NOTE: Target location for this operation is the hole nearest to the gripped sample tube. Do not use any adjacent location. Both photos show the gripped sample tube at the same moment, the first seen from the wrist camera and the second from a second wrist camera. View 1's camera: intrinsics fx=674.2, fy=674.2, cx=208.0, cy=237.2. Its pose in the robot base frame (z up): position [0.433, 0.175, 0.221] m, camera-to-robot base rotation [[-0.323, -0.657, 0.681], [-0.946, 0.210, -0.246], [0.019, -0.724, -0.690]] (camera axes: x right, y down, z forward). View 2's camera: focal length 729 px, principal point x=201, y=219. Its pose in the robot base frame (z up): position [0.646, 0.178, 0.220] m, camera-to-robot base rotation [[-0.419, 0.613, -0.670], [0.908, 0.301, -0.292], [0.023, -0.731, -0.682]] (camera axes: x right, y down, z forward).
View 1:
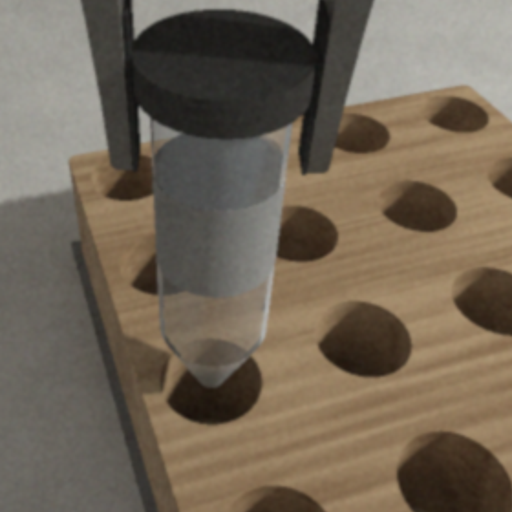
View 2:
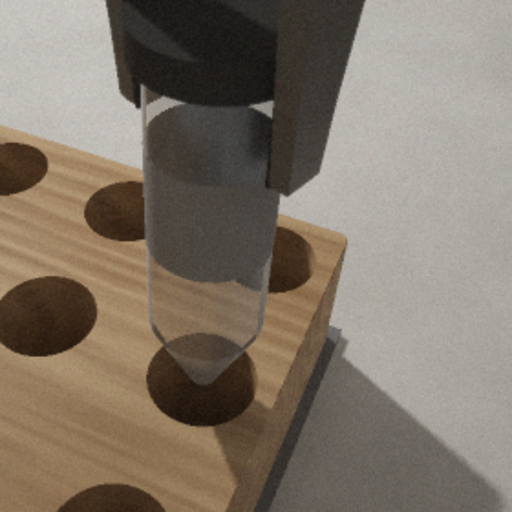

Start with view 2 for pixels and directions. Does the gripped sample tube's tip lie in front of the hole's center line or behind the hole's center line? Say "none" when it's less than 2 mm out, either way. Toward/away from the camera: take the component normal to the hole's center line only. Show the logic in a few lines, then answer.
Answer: View 2: tip at x=203, y=374, hole at x=202, y=377
View 1: tip at x=210, y=377, hole at x=211, y=379
Let g be the gap along the axis, d the offset away from view 2's camera, and s the offset to the right in view 2
s ≈ 0.3 mm
In view 2 it looks 0.8 mm out along the axis: 0.57 g + 0.82 d = 0.8
In view 1 it looks 0.6 mm out along the axis: 0.57 g - 0.6 d - 0.57 s = 0.6
Solving: g = 1.4 mm, d = 0.0 mm
Answer: none
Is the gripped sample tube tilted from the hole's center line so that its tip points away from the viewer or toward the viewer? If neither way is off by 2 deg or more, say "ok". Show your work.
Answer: Tip at x=203, y=374
50 mm back along its center line: x=209, y=241
If it were straight, that would be at x=208, y=242
The difference has a component of 1.1 px away from the viewer
At about 3.17 px/mm, that's 1.1 / 3.17 = 0.3 mm
Its top leans asin(0.3 / 50) = 0° that way
Answer: ok
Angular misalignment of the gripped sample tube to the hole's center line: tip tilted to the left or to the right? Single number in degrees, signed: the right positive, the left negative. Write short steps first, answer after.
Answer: Tip at x=203, y=374
50 mm back along its center line: x=209, y=241
If it were straight, that would be at x=208, y=242
The difference has a component of 0.8 px to the right
At about 4.5 px/mm, that's 0.8 / 4.5 = 0.2 mm
Its top leans asin(0.2 / 50) = 0° that way
Answer: 0
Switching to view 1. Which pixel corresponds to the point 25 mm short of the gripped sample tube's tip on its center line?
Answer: x=213, y=323
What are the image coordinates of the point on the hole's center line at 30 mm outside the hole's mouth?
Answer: x=213, y=313
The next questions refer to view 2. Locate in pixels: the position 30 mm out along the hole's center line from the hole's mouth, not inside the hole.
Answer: x=205, y=305
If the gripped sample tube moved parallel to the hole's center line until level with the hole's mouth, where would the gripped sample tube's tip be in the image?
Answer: x=203, y=377
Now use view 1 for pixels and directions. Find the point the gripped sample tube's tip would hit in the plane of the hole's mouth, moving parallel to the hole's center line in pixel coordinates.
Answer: x=210, y=380
